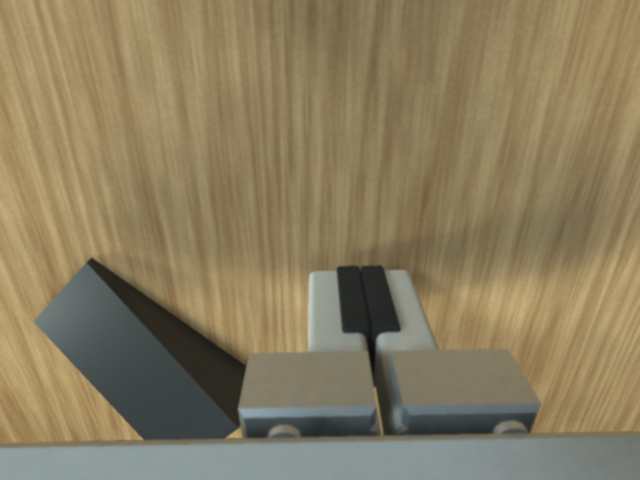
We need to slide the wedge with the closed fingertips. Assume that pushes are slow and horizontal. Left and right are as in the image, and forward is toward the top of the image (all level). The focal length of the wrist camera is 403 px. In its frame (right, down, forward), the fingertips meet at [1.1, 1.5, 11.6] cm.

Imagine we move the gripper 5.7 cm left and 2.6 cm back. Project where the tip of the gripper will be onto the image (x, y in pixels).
[174, 360]

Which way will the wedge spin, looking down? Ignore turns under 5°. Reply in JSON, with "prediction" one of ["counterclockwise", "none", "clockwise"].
{"prediction": "none"}
